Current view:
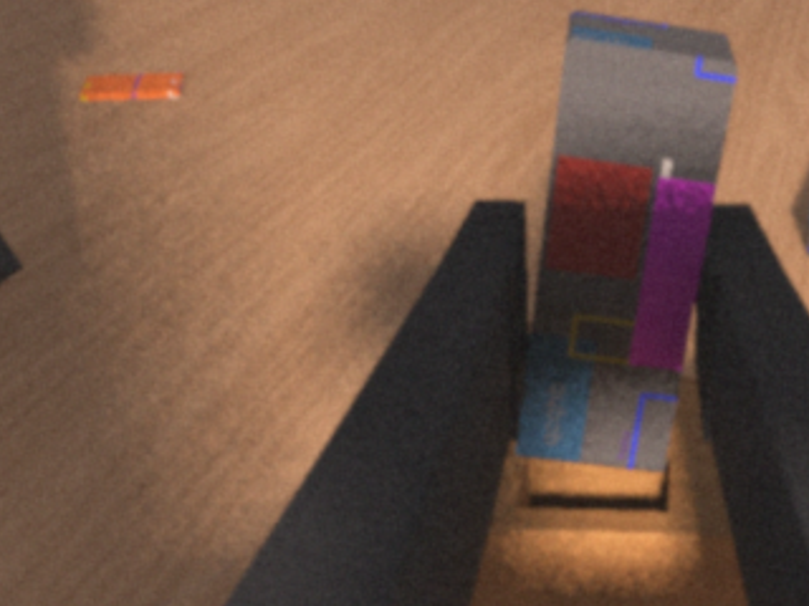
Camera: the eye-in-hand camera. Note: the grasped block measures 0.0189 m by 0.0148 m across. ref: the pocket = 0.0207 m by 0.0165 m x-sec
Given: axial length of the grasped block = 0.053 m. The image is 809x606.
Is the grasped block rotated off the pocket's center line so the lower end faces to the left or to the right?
left
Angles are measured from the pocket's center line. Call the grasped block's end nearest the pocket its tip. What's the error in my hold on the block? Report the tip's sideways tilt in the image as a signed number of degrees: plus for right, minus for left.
-7.5°
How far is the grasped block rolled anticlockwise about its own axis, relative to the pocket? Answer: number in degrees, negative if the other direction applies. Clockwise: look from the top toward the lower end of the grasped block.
2.4
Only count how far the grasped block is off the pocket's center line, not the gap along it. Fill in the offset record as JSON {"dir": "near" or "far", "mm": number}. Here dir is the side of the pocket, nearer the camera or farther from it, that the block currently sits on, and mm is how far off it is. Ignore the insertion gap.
{"dir": "near", "mm": 6.3}
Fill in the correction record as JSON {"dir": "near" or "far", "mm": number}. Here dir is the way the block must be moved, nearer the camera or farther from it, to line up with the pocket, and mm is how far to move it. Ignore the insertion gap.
{"dir": "far", "mm": 6.3}
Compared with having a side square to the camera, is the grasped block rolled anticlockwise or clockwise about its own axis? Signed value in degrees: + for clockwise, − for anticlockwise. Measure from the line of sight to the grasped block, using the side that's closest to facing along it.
-3.4
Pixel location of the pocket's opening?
(595,477)
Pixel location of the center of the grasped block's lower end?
(590,438)
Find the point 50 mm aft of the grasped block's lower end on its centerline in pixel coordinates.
(647,65)
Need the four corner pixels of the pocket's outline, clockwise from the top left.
(527,444), (669,448), (668,512), (515,508)
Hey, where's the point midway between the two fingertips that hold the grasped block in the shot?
(612,279)
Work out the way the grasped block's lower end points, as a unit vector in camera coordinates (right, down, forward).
[-0.16, 0.87, 0.47]
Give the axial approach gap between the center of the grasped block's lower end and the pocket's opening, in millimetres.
10.1 mm
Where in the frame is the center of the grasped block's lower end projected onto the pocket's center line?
(595,414)
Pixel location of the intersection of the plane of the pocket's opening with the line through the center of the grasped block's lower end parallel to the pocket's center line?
(590,502)
